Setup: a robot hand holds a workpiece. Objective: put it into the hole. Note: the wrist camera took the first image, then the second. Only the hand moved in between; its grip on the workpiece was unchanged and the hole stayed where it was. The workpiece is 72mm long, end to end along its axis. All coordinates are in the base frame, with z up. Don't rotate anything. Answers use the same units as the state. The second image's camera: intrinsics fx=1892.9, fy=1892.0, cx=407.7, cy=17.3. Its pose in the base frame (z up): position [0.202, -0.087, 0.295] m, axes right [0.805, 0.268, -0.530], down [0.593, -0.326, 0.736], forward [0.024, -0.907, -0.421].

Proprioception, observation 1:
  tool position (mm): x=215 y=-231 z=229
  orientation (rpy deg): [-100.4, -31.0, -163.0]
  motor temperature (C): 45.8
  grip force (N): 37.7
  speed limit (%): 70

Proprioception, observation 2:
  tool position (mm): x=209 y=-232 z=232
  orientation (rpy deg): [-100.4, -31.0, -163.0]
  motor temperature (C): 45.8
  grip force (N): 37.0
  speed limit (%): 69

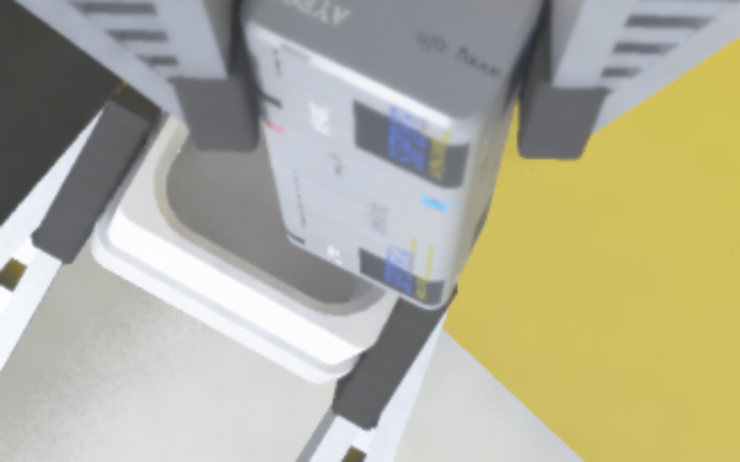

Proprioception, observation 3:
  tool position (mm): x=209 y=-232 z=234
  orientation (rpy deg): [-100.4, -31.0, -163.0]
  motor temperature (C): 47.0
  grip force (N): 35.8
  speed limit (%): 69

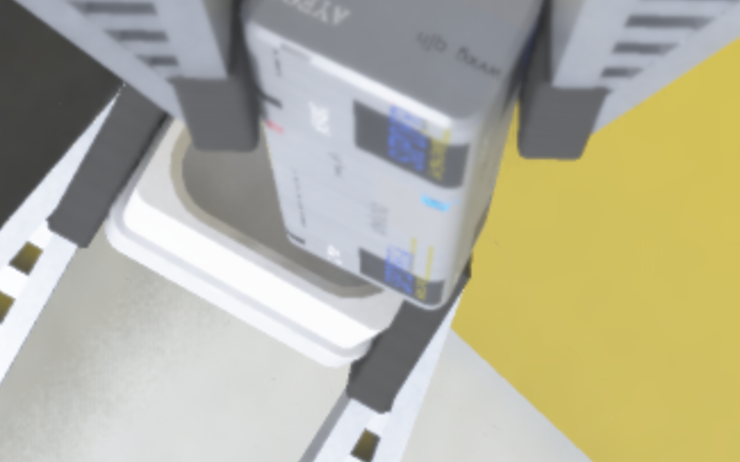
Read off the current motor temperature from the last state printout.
47.0 C
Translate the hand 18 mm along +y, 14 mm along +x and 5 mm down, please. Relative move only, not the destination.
x=14 y=18 z=-5
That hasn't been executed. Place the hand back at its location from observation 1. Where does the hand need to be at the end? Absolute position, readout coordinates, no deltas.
x=215 y=-231 z=229
